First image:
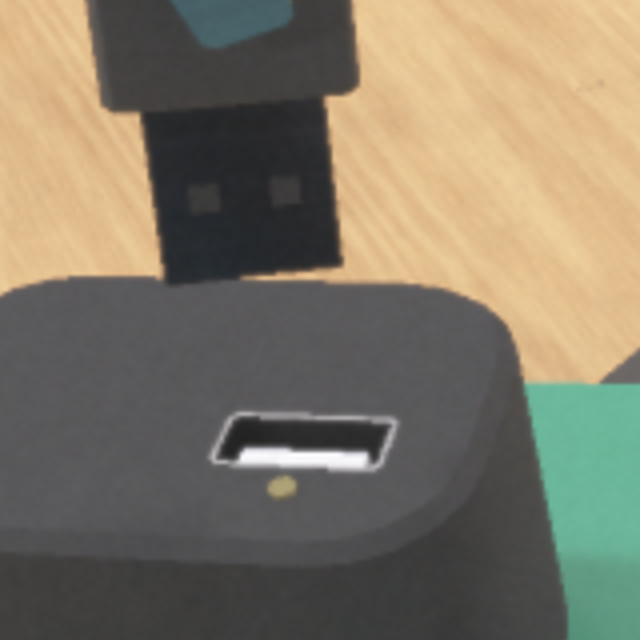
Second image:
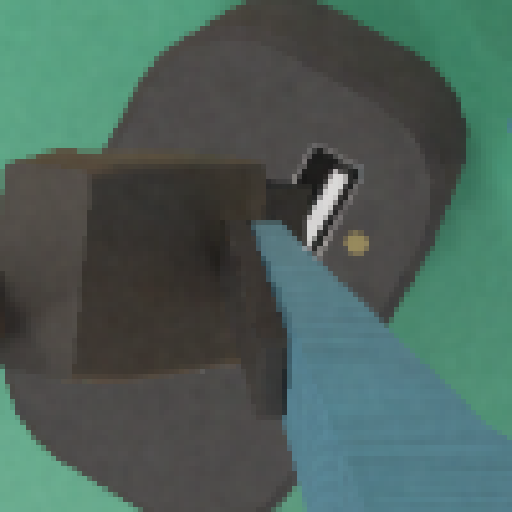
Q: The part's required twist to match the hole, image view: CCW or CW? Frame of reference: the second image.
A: CW

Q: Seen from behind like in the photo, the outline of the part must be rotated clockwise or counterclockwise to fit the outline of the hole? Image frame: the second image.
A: clockwise

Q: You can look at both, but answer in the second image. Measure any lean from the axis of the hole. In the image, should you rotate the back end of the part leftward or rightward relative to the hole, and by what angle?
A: Rightward, 18°

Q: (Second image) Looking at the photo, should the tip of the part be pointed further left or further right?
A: It should be pointed further left.

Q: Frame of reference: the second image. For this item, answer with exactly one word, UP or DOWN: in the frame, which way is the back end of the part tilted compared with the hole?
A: UP

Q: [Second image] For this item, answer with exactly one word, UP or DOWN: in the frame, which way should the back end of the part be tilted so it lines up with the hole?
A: DOWN

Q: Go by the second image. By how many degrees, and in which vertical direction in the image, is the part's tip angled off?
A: 9° down
